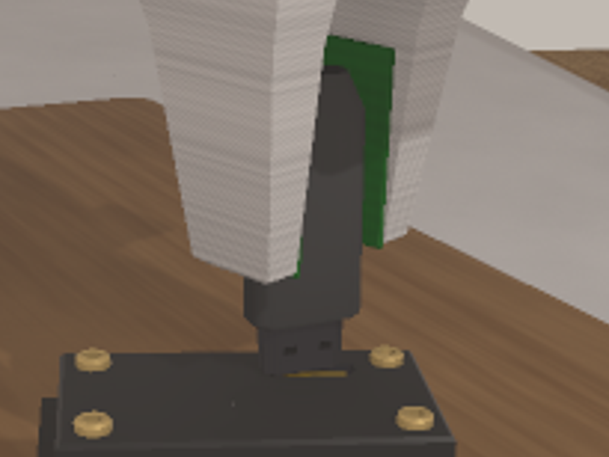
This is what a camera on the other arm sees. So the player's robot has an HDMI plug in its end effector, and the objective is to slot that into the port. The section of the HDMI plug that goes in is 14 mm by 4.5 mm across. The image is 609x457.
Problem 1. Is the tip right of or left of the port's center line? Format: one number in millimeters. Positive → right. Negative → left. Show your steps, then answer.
Tip at (302, 366), port at (312, 370)
Gap along the axis ≈ 0.4 mm
Pushed straight in, it lands at (302, 369)
Its miss has a component of 10.8 px left
Scale that way ≈ 6.01 px/mm
Offset = 10.8 / 6.01 = 1.8 mm
Answer: -1.8
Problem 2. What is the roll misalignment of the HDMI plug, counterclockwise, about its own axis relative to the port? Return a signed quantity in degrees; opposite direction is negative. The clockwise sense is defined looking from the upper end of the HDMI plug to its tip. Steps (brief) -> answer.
Across its tip, its midline runs from (263, 373) to (340, 360)
Matched to the port, that would run from (260, 368) to (343, 364)
So it's rolled about 15° counterclockwise
Answer: 15
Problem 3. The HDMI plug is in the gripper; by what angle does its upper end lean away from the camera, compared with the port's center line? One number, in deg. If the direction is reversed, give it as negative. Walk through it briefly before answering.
Tip at (302, 366)
20 mm back along its center line: (302, 250)
If it were straight, that would be at (307, 250)
The difference has a component of 0.6 px closer to the camera
At about 2.06 px/mm, that's 0.6 / 2.06 = 0.3 mm
Its upper end leans asin(0.3 / 20) = 1° that way, so its tip points farther from the camera
Answer: -1
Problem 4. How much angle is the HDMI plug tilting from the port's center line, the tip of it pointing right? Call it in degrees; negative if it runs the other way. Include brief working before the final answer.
Tip at (302, 366)
20 mm back along its center line: (302, 250)
If it were straight, that would be at (307, 250)
The difference has a component of 4.6 px left
At about 6.3 px/mm, that's 4.6 / 6.3 = 0.7 mm
Its upper end leans asin(0.7 / 20) = 2° that way, so its tip points right
Answer: 2
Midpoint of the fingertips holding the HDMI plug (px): (302, 250)
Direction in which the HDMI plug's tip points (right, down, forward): [-0.01, 0.85, 0.52]
